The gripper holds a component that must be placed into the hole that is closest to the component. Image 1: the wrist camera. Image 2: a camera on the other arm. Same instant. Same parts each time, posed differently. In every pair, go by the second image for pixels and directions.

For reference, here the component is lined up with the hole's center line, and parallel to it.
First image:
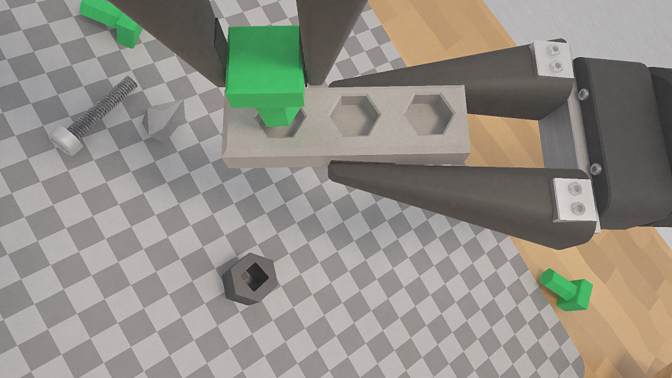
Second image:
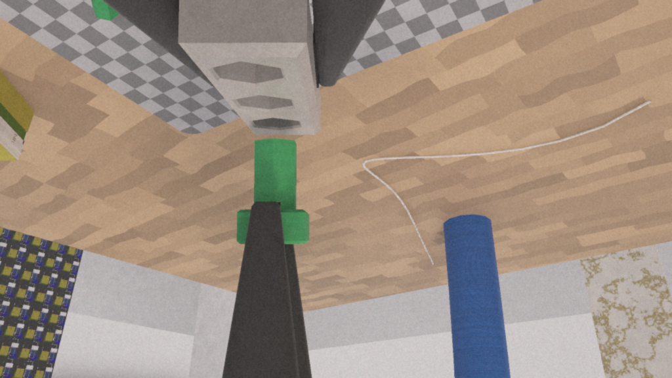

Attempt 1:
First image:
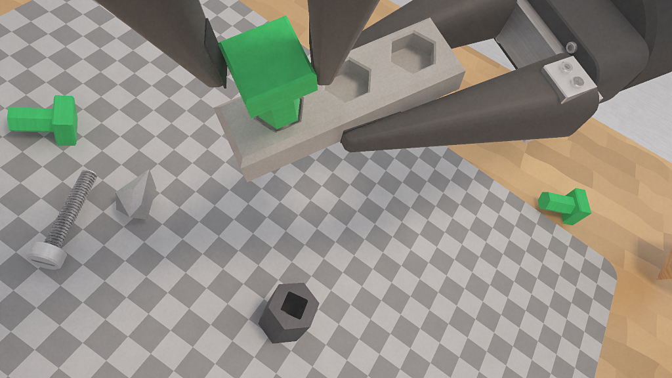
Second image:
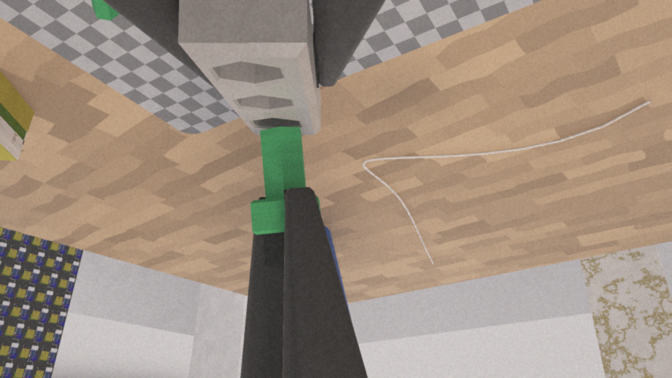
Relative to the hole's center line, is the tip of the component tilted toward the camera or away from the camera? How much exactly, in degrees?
0°

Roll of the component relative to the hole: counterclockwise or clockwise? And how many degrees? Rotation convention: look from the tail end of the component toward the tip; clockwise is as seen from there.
clockwise, 1°

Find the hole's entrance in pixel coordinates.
x=276, y=124

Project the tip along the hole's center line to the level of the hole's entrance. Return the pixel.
x=281, y=124

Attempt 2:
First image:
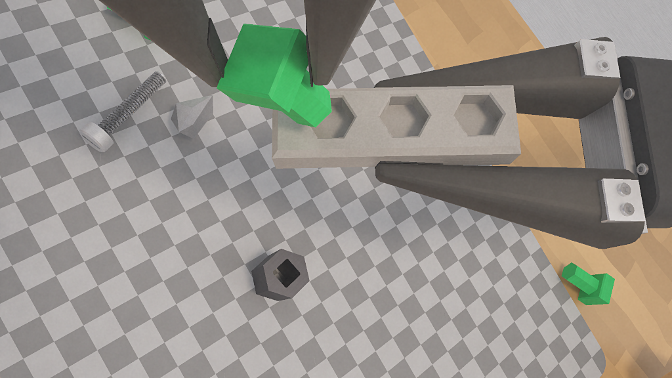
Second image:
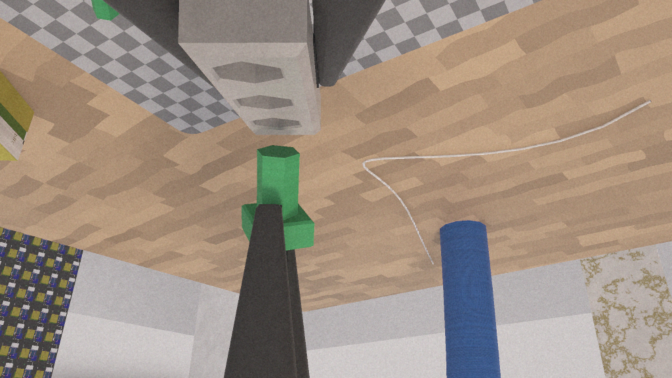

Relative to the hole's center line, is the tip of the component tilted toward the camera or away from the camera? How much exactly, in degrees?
toward, 27°

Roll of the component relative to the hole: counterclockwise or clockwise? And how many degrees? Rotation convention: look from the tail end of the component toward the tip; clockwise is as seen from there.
clockwise, 23°

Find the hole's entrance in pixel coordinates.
x=276, y=124

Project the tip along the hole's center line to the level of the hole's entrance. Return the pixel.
x=278, y=127

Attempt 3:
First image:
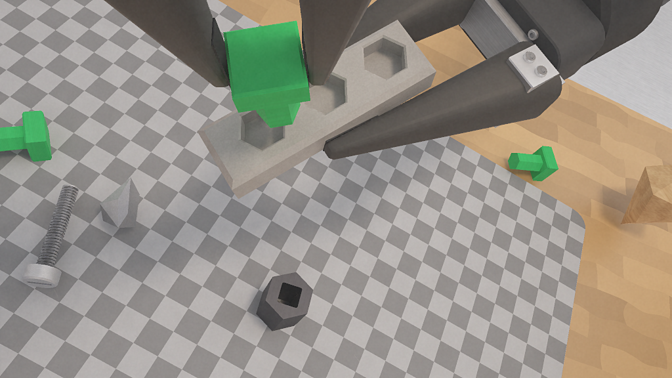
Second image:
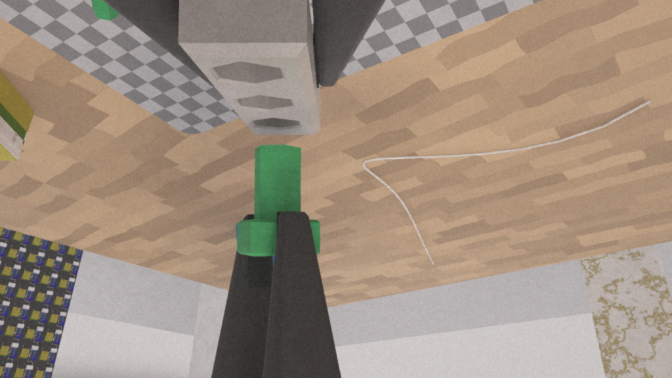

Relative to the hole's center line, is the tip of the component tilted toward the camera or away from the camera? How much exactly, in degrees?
0°

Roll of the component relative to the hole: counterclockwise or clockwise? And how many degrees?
clockwise, 22°

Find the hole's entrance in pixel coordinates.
x=276, y=124

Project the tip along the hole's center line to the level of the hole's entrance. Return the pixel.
x=278, y=119

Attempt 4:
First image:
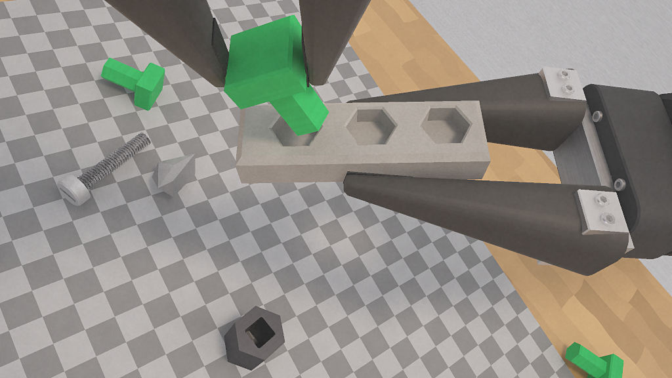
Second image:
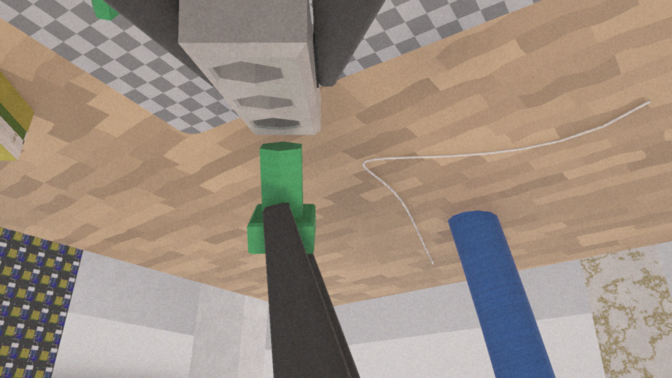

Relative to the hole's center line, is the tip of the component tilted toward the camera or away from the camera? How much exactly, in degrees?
toward, 22°

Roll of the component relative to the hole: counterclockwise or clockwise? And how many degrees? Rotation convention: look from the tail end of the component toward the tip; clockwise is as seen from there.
clockwise, 1°

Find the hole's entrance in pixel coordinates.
x=276, y=124

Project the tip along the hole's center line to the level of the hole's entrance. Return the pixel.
x=281, y=121

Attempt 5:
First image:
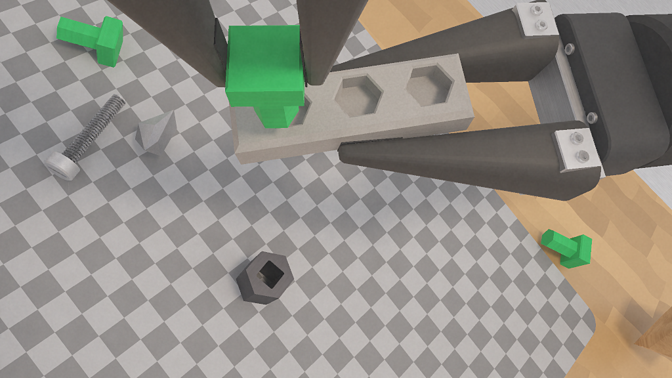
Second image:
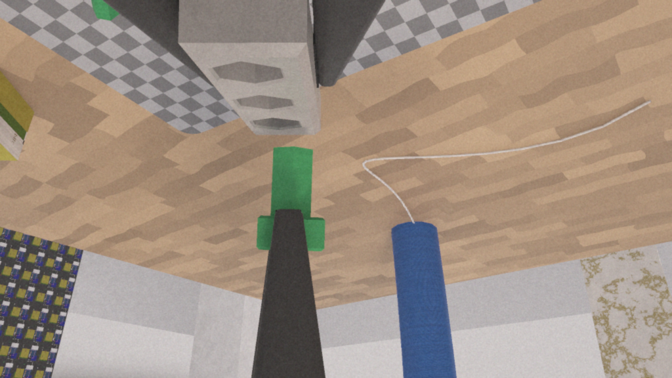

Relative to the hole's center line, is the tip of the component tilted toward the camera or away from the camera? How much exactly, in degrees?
away, 1°

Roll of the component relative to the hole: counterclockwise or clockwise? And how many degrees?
clockwise, 8°

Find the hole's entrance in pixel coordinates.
x=276, y=124

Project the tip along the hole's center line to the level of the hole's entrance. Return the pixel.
x=292, y=126
